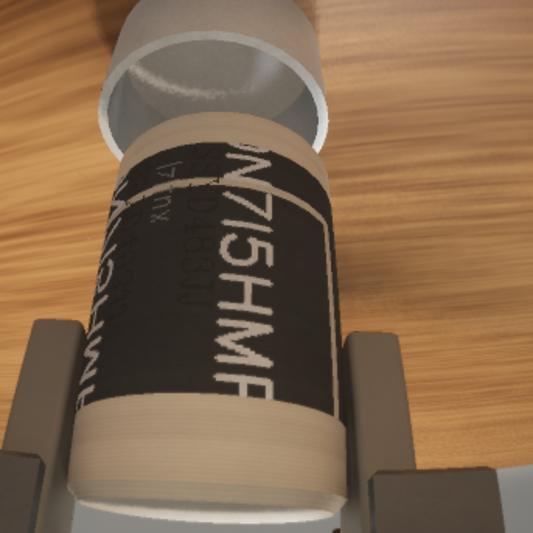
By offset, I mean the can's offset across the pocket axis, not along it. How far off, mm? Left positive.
-3.0 mm
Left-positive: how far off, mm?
-3.0 mm
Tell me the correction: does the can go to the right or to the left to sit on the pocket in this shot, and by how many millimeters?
To the left, 3.0 millimeters
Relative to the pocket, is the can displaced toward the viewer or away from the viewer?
Away from the viewer
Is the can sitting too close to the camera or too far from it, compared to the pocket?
Too far
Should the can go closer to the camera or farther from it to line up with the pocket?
Closer
